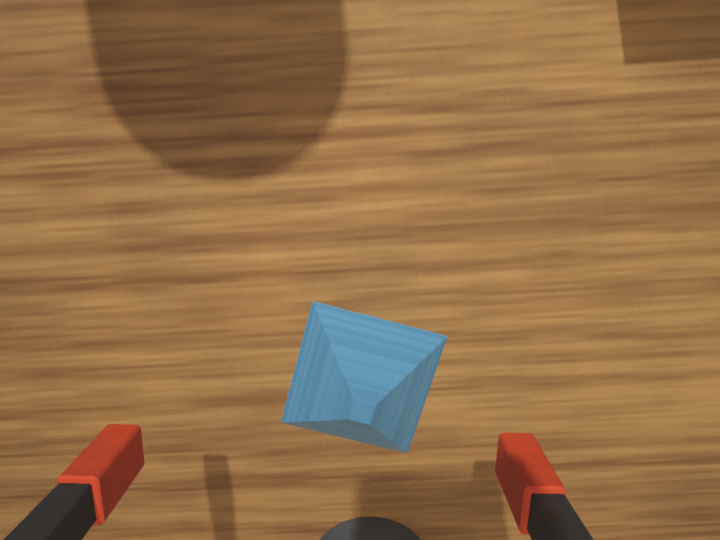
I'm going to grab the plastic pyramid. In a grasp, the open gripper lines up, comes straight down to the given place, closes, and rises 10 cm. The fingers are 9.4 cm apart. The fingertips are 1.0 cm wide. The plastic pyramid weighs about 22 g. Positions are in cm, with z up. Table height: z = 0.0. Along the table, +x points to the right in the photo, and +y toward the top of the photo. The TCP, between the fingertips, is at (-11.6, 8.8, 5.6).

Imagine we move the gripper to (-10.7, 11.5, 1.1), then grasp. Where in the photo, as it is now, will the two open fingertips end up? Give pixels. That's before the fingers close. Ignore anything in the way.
(219, 298) and (493, 303)

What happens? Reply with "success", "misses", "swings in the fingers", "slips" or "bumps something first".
misses
